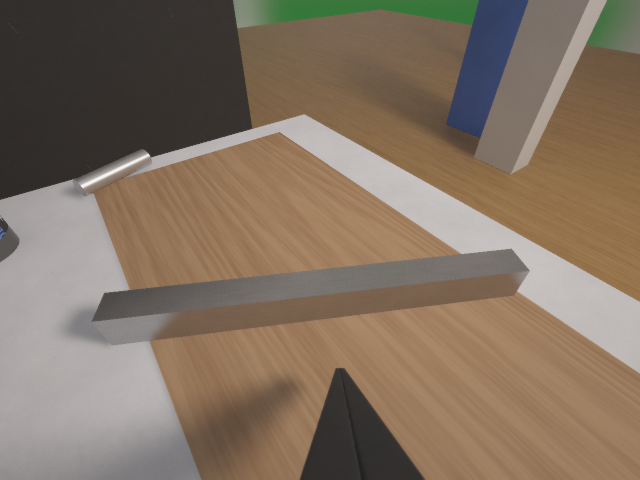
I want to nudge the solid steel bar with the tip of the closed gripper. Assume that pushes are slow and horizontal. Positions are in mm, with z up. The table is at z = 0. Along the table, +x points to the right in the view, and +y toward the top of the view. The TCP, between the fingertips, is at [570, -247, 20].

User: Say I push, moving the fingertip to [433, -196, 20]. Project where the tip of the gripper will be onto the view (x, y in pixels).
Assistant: [121, 296]

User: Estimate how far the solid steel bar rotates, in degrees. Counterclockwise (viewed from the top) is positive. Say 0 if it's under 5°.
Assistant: -7

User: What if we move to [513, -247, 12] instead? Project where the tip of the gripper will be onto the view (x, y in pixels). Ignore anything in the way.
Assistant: [233, 381]

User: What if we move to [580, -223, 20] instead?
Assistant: [357, 333]
